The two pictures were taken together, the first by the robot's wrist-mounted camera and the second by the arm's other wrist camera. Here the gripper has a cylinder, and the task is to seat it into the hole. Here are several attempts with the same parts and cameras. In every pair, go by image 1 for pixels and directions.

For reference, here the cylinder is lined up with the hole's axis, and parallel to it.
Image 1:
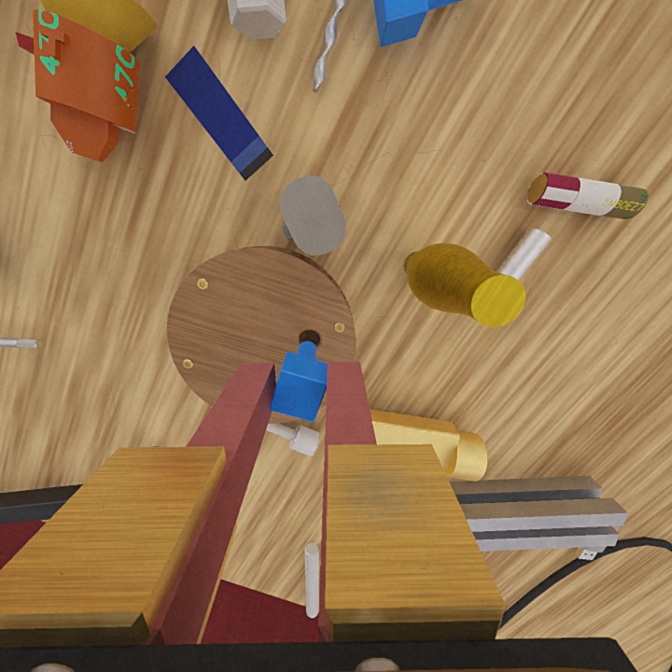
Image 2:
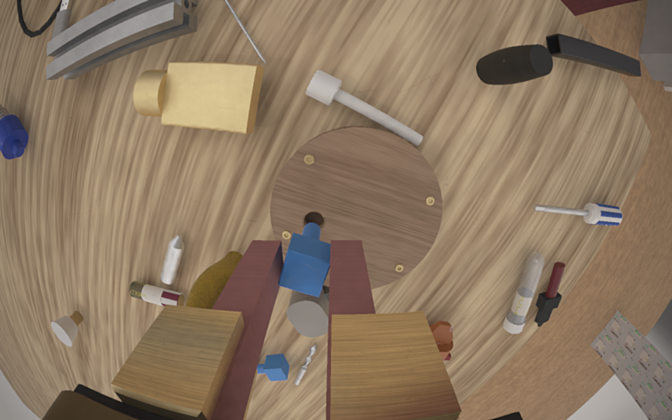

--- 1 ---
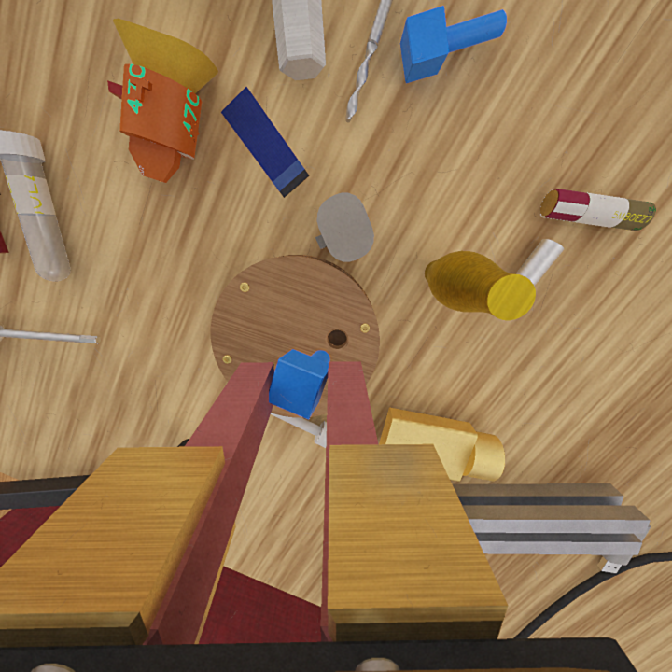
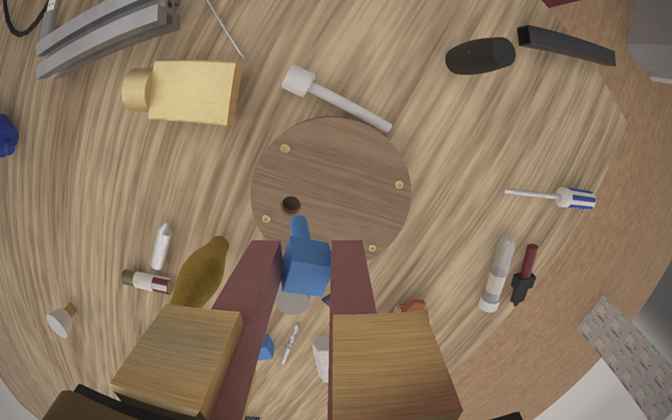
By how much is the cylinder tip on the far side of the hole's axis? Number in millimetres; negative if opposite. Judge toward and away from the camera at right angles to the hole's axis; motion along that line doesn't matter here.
+2

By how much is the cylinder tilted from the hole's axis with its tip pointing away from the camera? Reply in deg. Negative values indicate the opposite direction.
+6

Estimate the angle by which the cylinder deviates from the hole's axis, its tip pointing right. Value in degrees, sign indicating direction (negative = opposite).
+9

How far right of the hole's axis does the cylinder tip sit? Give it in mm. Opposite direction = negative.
-6
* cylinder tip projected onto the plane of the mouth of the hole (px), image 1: [325, 341]

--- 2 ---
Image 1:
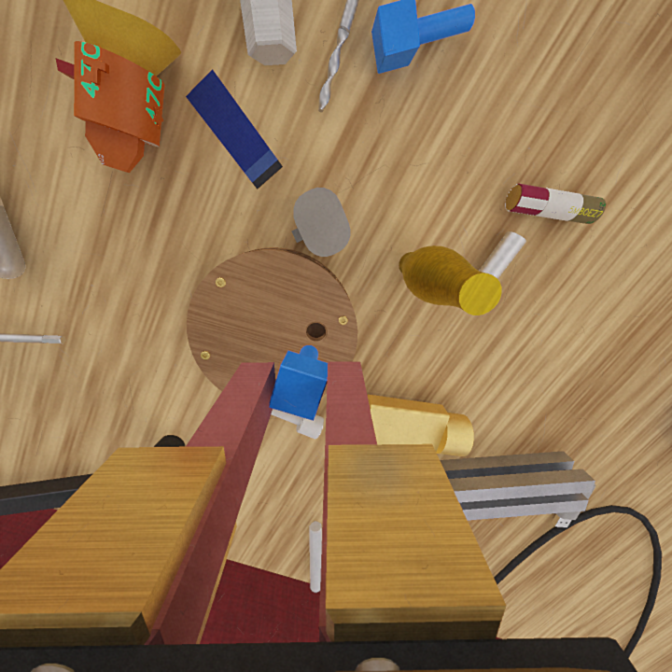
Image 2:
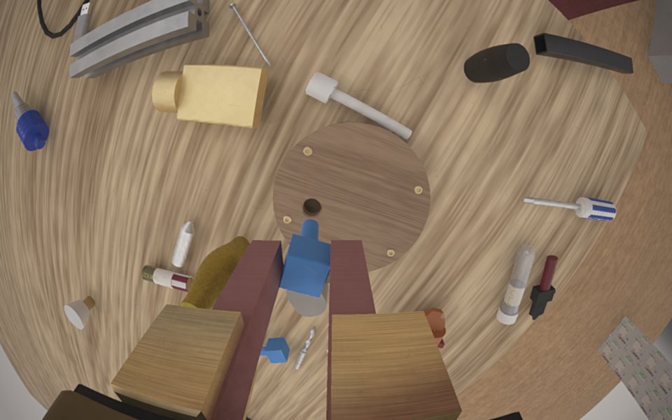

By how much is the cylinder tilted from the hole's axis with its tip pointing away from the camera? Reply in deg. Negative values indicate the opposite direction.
+5

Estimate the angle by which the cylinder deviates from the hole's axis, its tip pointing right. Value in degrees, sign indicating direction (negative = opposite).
+4

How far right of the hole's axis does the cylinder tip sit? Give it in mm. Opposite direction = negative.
-3
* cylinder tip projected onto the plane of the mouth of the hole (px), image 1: [310, 332]

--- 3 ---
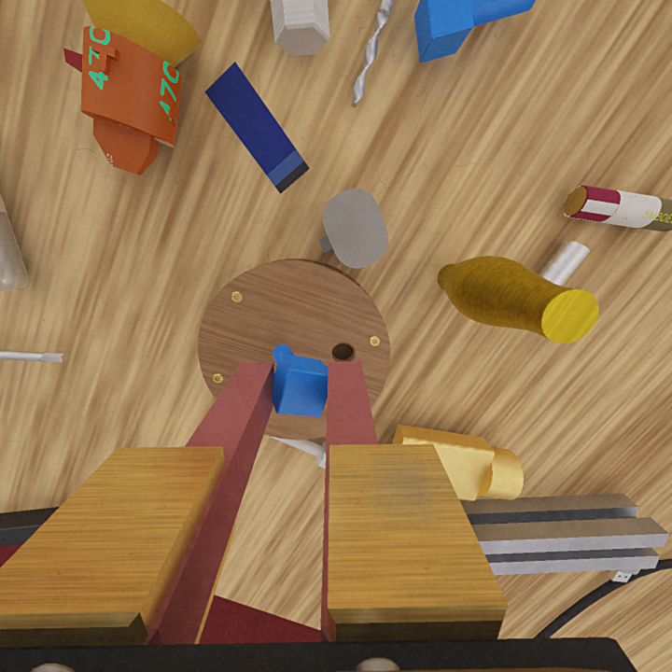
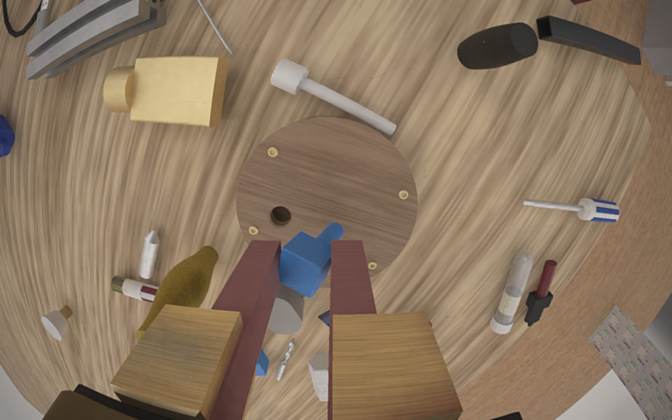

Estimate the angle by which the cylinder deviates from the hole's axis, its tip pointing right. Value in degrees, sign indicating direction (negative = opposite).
-20

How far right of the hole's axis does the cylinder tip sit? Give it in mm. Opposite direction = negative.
-30
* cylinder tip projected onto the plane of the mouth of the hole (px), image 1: [283, 347]
